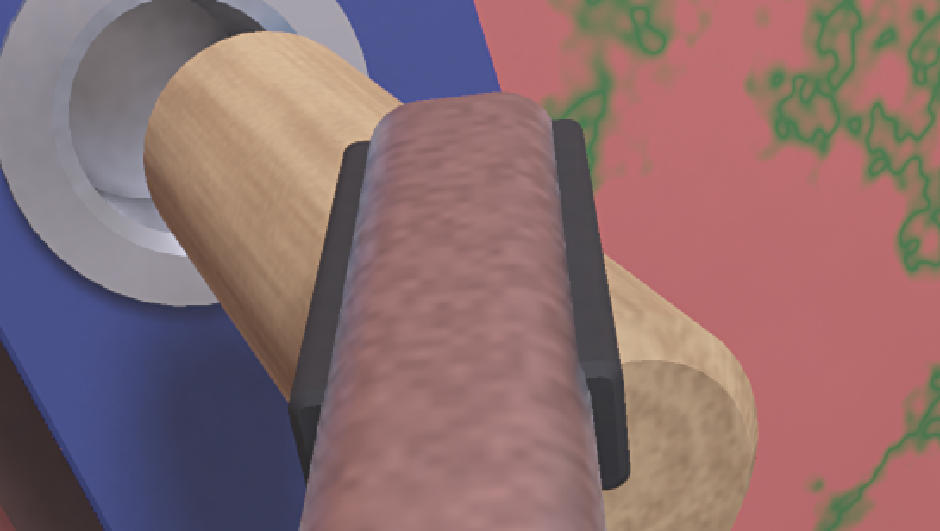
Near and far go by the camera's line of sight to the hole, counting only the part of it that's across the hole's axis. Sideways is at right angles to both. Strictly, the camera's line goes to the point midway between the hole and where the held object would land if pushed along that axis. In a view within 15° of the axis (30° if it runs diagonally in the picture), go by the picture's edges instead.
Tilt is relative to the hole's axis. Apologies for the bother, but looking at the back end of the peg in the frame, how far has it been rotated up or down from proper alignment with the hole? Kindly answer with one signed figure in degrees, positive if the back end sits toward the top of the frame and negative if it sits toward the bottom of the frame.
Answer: -8°
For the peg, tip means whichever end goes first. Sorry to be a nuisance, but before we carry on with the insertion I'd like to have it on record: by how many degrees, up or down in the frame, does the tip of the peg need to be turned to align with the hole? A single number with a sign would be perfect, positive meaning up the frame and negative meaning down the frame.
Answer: -8°
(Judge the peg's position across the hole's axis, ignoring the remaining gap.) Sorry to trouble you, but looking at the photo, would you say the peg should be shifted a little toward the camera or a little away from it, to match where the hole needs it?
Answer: toward
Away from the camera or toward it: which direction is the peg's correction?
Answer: Toward the camera.
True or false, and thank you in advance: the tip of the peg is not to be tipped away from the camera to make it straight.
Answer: False
